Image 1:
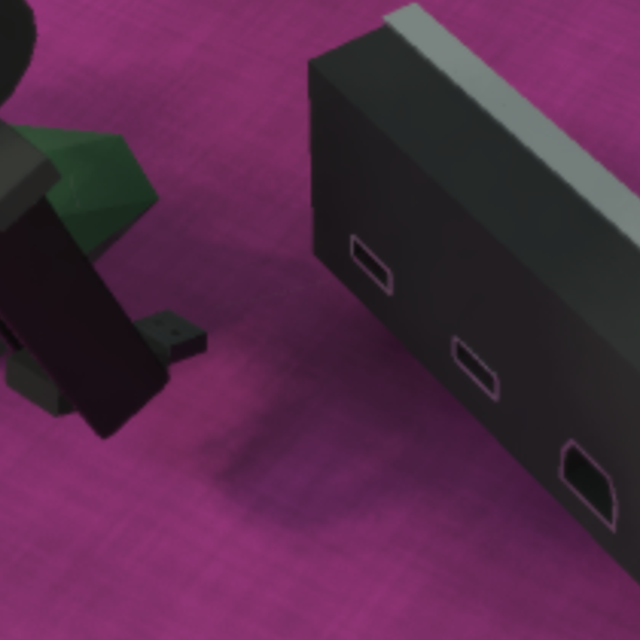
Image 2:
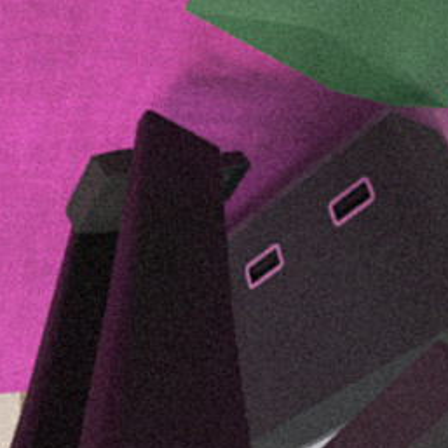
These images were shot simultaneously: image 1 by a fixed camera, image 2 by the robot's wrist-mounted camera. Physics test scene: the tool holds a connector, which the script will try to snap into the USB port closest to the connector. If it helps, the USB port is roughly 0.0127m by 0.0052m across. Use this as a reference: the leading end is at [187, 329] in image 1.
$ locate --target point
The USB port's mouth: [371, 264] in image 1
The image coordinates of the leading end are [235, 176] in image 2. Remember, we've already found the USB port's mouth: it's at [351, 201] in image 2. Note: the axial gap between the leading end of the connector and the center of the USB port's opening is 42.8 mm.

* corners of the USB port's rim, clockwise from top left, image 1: [353, 237], [389, 273], [389, 291], [353, 255]
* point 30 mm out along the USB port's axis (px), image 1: [248, 326]
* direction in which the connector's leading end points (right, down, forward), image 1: [0.73, -0.21, 0.65]
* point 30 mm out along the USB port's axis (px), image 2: [266, 174]
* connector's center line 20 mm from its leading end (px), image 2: [164, 184]
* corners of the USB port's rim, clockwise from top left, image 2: [331, 205], [365, 180], [371, 197], [337, 222]
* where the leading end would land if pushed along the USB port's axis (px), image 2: [362, 214]
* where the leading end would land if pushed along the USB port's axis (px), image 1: [365, 240]
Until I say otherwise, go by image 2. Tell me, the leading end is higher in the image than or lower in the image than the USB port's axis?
lower
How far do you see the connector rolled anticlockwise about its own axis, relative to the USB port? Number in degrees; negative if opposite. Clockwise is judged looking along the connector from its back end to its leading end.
10.9
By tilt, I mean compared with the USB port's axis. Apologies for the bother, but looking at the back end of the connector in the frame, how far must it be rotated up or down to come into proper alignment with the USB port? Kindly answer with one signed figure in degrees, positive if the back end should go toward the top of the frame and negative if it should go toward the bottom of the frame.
+17.2°
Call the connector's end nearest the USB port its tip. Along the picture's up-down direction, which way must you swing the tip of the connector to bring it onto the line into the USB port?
Downward
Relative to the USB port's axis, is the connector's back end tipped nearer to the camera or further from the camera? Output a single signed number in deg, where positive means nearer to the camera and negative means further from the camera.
6.9
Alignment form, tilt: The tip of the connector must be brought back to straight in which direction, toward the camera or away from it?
The tip must be brought back 6.9° toward the camera.
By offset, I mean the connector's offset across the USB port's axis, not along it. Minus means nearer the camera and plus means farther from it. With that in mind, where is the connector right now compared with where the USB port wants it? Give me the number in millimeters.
-5.0 mm
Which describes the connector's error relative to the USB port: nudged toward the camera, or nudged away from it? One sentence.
It's nudged toward the camera.
